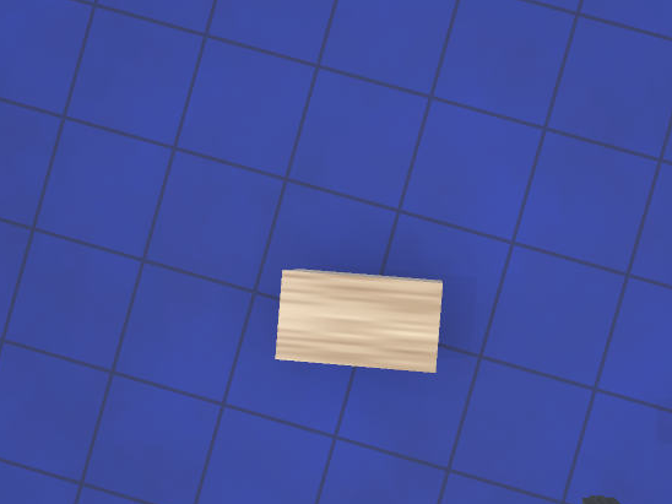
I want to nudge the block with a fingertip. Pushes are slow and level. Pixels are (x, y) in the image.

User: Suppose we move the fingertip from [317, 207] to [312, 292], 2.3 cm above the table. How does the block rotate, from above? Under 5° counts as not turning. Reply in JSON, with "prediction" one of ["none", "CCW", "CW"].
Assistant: {"prediction": "CCW"}
